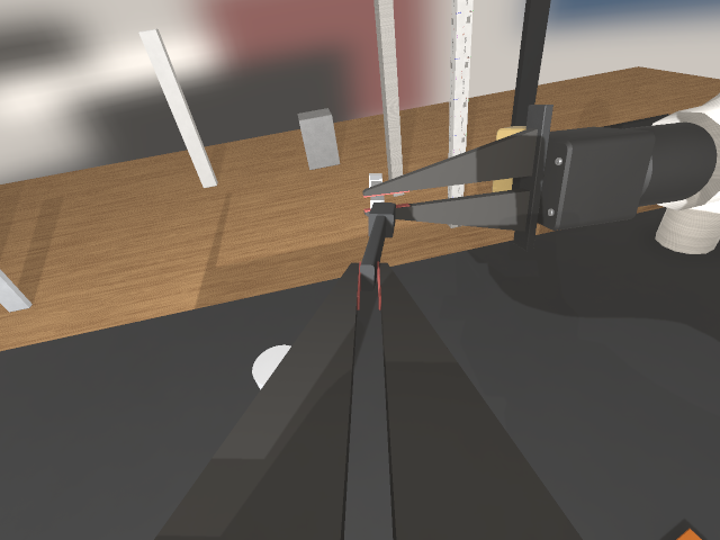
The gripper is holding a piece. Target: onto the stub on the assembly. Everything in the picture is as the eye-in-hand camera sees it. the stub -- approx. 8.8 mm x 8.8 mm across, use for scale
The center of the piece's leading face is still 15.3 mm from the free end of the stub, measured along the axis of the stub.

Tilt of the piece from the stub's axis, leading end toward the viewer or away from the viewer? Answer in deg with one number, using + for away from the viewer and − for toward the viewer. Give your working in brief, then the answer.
Leading end at (384, 213)
50 mm back along its center line: (375, 246)
If it were straight, that would be at (388, 242)
The difference has a component of 3.0 px away from the viewer
At about 1.94 px/mm, that's 3.0 / 1.94 = 1.5 mm
Its tail end leans asin(1.5 / 50) = 2° that way, so its leading end points toward the viewer
So: -2
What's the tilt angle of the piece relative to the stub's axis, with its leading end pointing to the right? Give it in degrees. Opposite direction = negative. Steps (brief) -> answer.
Leading end at (384, 213)
50 mm back along its center line: (375, 246)
If it were straight, that would be at (388, 242)
The difference has a component of 12.9 px to the left
At about 2.08 px/mm, that's 12.9 / 2.08 = 6.2 mm
Its tail end leans asin(6.2 / 50) = 7° that way, so its leading end points to the right
So: 7
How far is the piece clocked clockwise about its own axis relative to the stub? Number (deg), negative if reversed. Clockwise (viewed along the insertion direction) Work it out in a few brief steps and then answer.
Across its leading end, its midline runs from (372, 213) to (395, 213)
Matched to the stub, that would run from (372, 213) to (395, 213)
So it's rolled about 0°
So: 0
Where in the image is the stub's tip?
(377, 206)
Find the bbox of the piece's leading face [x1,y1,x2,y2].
[372, 202, 395, 224]
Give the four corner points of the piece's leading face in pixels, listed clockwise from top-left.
(372, 202), (395, 202), (395, 224), (372, 223)
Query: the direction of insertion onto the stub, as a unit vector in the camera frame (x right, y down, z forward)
[0.02, -0.42, 0.91]
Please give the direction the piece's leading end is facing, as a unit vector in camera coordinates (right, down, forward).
[0.14, -0.46, 0.88]
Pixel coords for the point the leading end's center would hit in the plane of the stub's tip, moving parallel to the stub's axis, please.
(383, 206)
